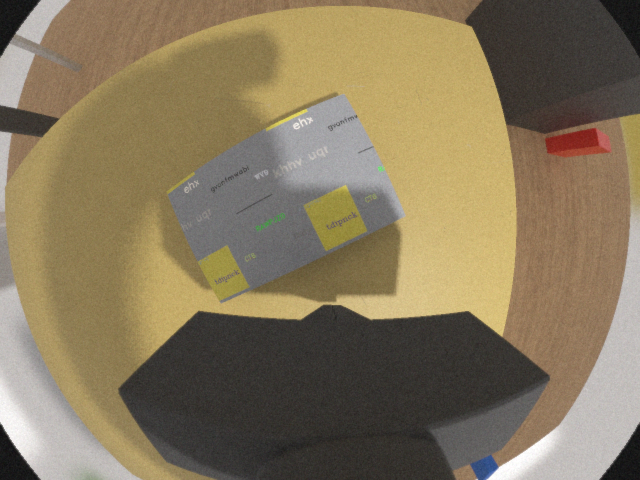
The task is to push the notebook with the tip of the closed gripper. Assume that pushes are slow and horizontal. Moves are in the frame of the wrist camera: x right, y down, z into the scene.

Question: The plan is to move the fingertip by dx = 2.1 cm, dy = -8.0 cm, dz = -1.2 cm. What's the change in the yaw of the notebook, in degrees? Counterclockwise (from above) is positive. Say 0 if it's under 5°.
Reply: 22
